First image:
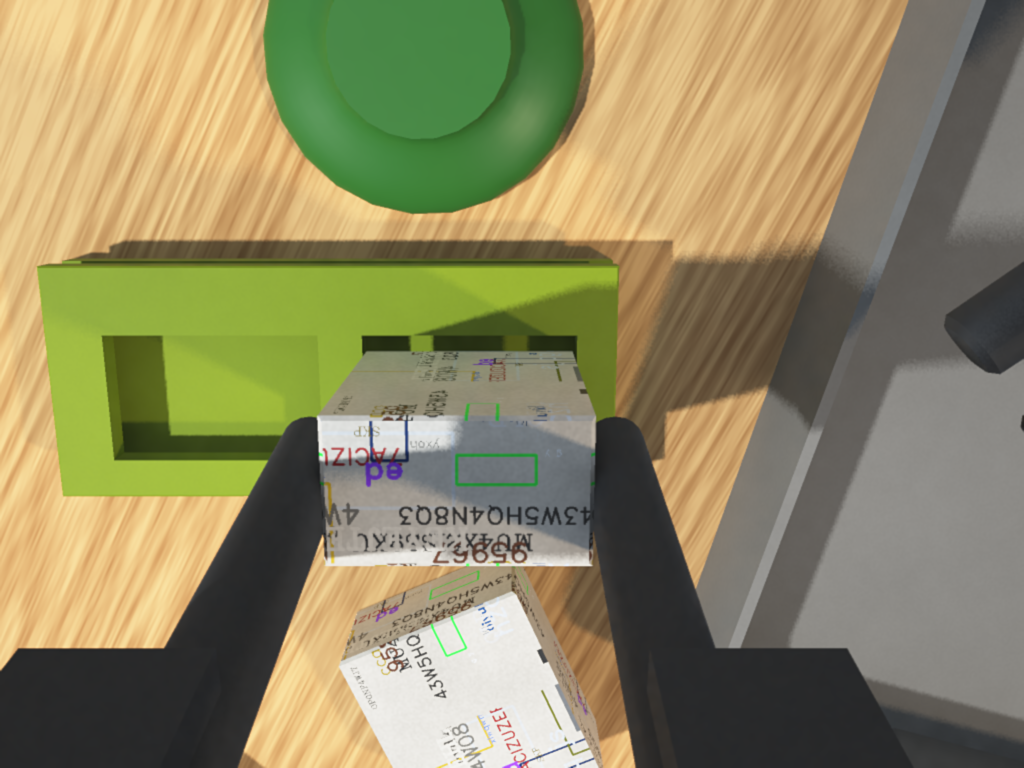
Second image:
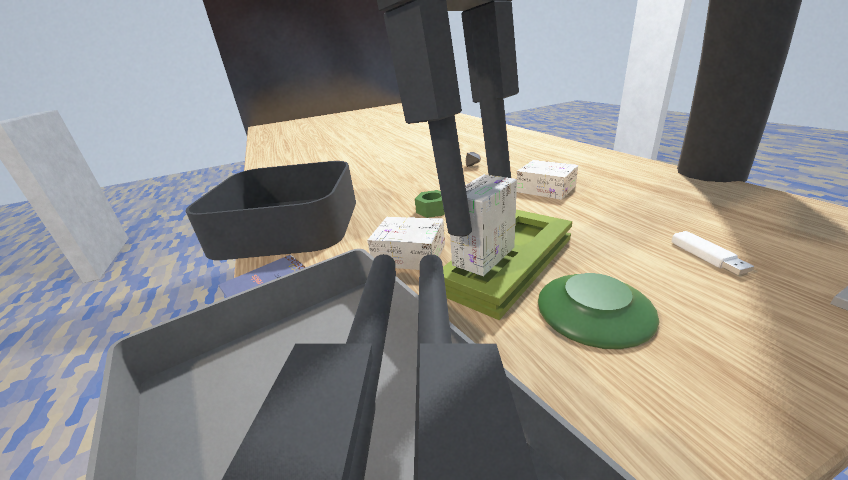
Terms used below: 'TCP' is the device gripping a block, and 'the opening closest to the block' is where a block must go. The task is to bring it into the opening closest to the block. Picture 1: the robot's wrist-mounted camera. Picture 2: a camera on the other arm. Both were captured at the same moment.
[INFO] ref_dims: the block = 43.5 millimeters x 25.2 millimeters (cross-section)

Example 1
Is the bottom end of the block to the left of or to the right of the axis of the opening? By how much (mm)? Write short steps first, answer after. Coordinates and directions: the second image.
Leading end at (484, 256), opening at (485, 261)
Gap along the axis ≈ 3.7 mm
Pushed straight in, it lands at (484, 261)
Its miss has a component of 1.6 px left
Scale that way ≈ 1.41 px/mm
Offset = 1.6 / 1.41 = 1.1 mm
Final answer: Left, 1.1 mm

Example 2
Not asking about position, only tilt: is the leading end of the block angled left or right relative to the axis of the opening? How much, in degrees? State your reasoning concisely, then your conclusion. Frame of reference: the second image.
Leading end at (484, 256)
50 mm back along its center line: (483, 191)
If it were straight, that would be at (483, 191)
The difference has a component of 0.2 px right
At about 1.56 px/mm, that's 0.2 / 1.56 = 0.1 mm
Its tail end leans asin(0.1 / 50) = 0° that way
Final answer: 0°

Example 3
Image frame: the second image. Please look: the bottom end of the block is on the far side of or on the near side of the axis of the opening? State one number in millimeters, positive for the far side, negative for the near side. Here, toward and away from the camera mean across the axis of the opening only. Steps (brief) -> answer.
The second image: leading end at (484, 256), opening at (485, 261)
The first image: leading end at (470, 408), opening at (470, 398)
Let g be the gap along the axis, d the offset away from the second image's camera, and s the offset to the right in the second image
s ≈ -1.1 mm
In the second image it looks 3.4 mm out along the axis: 0.84 g + 0.54 d = 3.4
In the first image it looks 0.3 mm across the axis (right is positive): -0.77 d - 0.64 s = 0.3
Solving: g = 3.7 mm, d = 0.5 mm
Final answer: +0.5

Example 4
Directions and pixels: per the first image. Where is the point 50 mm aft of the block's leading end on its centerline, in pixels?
(458, 486)

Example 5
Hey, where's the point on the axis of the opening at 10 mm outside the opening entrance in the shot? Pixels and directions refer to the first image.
(468, 410)

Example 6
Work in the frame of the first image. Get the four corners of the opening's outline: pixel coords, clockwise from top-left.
(361, 335), (577, 335), (575, 460), (366, 460)

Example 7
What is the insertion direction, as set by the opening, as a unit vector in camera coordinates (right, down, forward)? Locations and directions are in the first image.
[0.00, -0.22, 0.97]

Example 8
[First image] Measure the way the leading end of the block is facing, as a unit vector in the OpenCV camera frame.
[0.00, -0.22, 0.98]

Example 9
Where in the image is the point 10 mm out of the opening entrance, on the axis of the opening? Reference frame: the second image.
(485, 249)

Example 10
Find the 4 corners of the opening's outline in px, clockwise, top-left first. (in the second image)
(450, 271), (485, 243), (518, 252), (485, 284)

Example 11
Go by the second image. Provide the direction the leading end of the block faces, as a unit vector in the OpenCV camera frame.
[0.09, 0.87, 0.48]

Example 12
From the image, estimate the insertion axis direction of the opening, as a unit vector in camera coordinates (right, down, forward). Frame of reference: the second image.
[0.09, 0.87, 0.48]

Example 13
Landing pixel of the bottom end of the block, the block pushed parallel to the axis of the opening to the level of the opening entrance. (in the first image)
(470, 404)
